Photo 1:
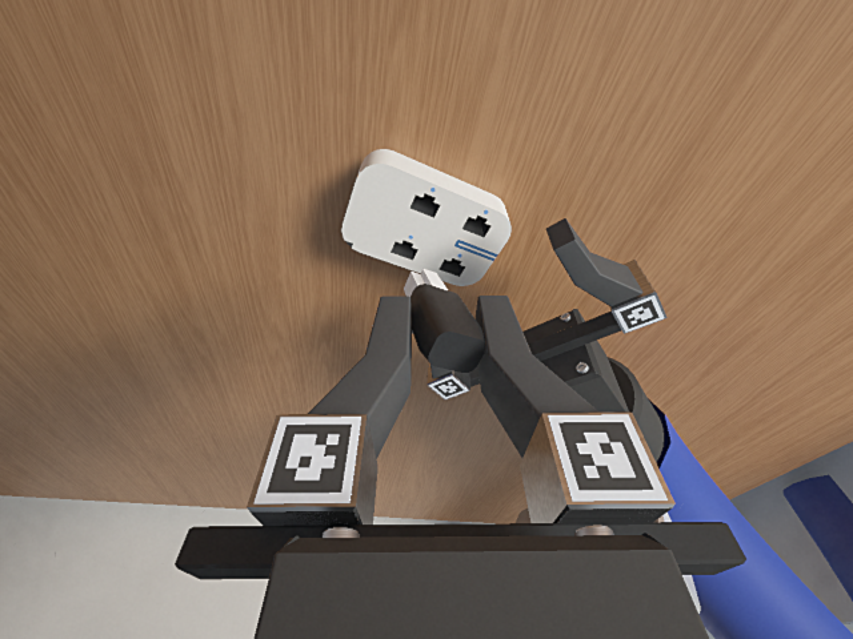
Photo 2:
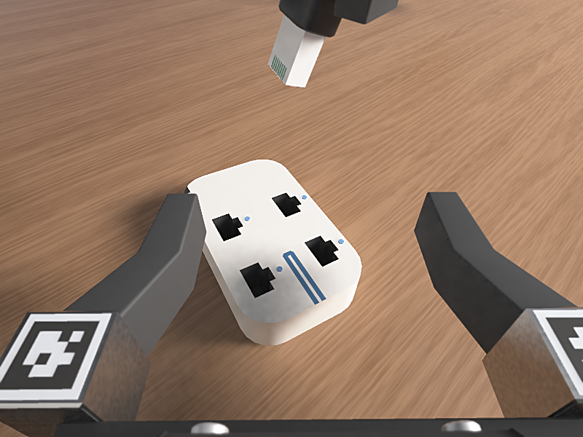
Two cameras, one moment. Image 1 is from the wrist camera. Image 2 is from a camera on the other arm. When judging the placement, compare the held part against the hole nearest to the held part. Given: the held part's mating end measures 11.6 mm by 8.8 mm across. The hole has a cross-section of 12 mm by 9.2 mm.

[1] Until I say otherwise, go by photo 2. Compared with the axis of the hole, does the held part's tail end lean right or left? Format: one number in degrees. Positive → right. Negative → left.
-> 19
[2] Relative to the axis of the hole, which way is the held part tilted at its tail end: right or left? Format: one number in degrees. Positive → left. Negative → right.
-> -19
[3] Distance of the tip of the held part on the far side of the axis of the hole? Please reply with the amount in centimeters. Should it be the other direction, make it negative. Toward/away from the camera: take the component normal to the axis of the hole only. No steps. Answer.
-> -0.07
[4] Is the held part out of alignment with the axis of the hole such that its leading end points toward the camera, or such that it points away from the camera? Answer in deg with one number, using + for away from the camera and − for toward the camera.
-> -5
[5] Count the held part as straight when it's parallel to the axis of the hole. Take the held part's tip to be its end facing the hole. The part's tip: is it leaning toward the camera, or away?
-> toward
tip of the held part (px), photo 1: x=422, y=285
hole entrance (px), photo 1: x=425, y=206
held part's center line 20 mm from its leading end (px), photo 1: x=437, y=312
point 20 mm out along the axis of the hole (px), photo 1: x=425, y=230
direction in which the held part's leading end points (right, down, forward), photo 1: [-0.21, -0.48, 0.85]
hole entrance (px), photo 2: x=286, y=204
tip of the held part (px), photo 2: x=285, y=76
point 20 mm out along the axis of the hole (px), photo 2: x=287, y=164
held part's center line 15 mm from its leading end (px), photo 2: x=305, y=22
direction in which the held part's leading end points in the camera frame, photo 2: [-0.35, 0.70, 0.62]
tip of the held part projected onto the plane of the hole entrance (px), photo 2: x=282, y=205
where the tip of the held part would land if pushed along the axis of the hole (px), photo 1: x=423, y=209
